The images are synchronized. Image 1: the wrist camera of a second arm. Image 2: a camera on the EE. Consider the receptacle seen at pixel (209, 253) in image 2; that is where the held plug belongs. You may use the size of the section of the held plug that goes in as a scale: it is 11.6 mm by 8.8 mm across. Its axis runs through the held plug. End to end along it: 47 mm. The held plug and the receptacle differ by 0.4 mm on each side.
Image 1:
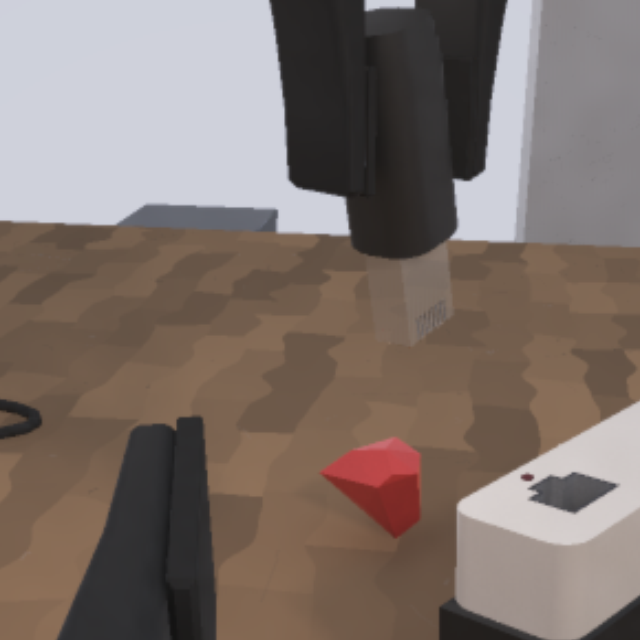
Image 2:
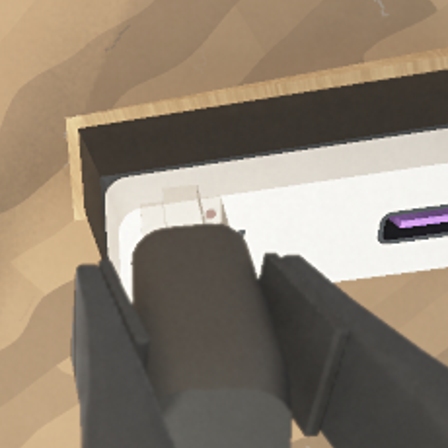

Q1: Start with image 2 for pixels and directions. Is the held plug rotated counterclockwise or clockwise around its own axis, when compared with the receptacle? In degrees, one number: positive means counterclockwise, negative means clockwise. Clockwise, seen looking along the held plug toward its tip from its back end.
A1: 2
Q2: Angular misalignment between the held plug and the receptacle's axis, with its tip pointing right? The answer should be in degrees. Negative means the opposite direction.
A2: 10
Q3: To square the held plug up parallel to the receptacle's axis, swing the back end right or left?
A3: right
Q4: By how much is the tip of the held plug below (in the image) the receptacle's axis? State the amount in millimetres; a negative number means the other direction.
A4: -19.4
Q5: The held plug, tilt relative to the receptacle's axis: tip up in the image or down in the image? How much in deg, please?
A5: 2° up
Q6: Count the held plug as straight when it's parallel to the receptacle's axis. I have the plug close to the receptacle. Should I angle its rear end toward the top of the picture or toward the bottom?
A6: Top
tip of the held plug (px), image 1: [415, 328]
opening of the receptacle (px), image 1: [574, 492]
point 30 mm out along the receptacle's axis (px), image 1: [583, 309]
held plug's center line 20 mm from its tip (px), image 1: [401, 207]
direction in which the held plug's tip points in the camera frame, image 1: [0.16, 0.84, 0.51]
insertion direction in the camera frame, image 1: [0.04, 0.92, 0.39]
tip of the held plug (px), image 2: [180, 218]
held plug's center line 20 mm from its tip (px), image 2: [191, 288]
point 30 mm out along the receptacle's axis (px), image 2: [265, 338]
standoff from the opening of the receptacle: 26.2 mm
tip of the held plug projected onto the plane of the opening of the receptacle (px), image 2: [142, 159]
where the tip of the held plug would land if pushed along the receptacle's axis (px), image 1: [414, 482]
